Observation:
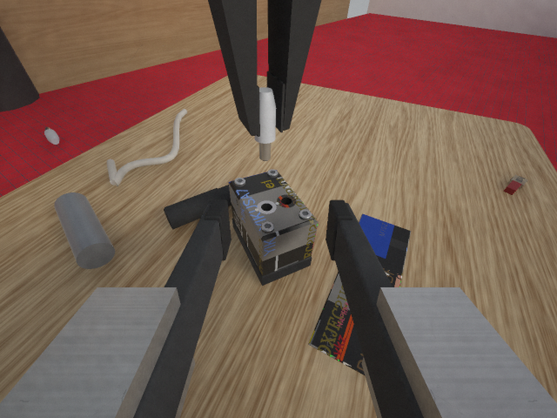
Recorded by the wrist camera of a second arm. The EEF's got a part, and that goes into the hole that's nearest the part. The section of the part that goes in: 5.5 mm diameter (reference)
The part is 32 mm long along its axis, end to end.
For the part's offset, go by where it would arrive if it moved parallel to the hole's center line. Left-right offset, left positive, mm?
1.0 mm

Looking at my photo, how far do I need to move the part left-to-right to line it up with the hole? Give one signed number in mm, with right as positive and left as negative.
+1.0 mm

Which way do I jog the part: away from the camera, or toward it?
toward
